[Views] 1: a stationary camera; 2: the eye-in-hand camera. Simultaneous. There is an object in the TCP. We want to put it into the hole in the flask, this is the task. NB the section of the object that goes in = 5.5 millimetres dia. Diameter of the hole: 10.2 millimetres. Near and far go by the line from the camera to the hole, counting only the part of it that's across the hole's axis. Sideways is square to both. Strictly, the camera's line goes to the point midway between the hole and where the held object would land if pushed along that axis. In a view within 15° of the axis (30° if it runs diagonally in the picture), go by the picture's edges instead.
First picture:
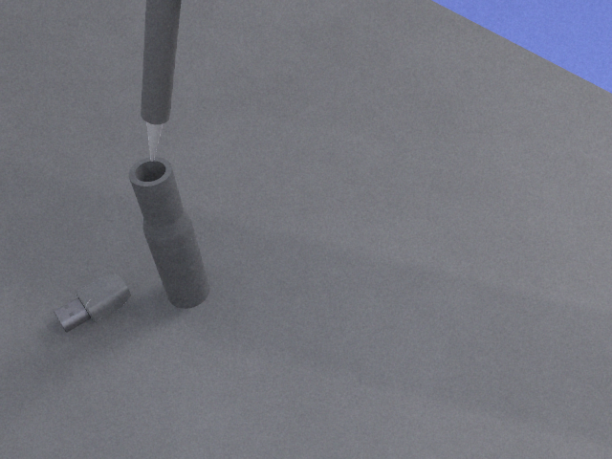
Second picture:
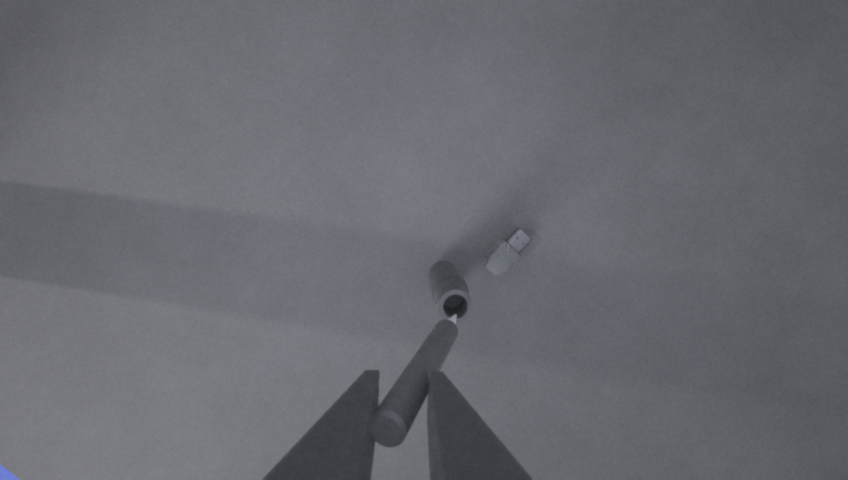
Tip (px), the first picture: (152, 160)
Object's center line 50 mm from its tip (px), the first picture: (161, 26)
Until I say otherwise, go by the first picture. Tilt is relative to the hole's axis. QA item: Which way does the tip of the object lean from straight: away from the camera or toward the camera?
The tip leans 6° away from the camera.
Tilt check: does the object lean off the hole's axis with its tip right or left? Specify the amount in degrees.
Left, 15°
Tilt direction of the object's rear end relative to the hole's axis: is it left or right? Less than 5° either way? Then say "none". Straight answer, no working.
Right
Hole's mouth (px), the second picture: (455, 306)
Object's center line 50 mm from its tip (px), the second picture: (425, 365)
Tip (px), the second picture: (455, 315)
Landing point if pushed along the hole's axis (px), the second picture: (455, 313)
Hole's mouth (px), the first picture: (150, 171)
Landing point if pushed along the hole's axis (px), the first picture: (153, 165)
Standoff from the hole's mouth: 2.1 mm
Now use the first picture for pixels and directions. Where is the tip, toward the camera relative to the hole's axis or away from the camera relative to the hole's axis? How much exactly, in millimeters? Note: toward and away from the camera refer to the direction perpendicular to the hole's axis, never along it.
Away, 2.5 mm
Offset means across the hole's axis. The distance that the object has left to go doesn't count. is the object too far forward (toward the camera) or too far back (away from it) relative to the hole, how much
too far back, 2.5 mm
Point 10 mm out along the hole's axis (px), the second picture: (458, 313)
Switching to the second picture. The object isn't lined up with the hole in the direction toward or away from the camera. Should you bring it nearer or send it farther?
Nearer
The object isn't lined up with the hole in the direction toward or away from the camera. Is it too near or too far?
Too far
